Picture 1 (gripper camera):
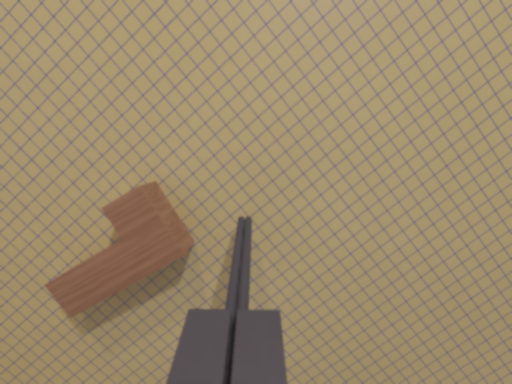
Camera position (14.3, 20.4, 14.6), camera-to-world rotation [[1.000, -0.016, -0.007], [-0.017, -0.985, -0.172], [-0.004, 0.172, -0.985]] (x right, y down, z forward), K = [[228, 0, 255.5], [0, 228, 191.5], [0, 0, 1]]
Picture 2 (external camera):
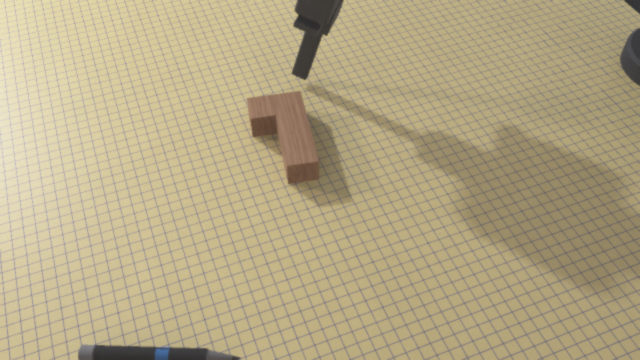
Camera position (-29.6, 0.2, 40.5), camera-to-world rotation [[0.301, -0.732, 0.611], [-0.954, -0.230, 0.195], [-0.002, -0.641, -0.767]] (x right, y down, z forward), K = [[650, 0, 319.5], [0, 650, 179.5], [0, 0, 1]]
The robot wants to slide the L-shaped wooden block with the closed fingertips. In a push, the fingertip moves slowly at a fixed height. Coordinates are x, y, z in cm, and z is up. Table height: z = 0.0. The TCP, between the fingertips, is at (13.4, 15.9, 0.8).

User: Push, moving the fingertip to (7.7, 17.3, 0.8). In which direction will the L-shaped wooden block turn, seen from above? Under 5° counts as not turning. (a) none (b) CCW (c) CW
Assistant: b
